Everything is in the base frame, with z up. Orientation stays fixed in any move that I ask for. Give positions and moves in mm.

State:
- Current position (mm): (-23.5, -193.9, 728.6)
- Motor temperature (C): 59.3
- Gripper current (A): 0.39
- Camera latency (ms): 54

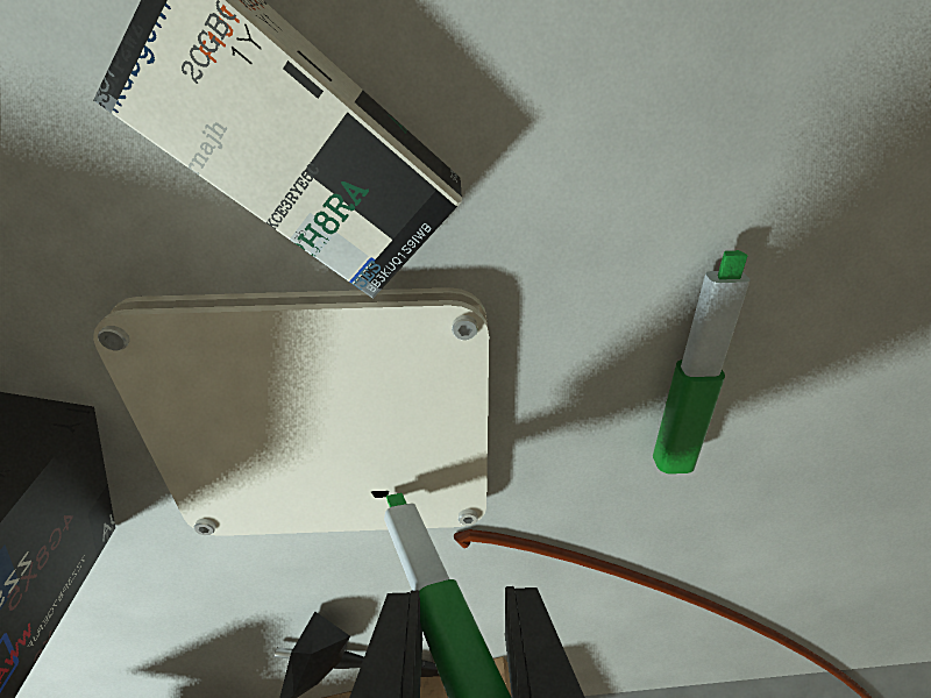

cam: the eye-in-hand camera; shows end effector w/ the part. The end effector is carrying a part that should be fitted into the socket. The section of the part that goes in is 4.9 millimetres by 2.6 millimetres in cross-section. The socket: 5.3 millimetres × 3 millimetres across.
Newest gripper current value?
0.39 A
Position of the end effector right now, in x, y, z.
(-23.5, -193.9, 728.6)
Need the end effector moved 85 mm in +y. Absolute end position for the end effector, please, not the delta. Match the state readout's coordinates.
(-23.5, -108.9, 728.6)
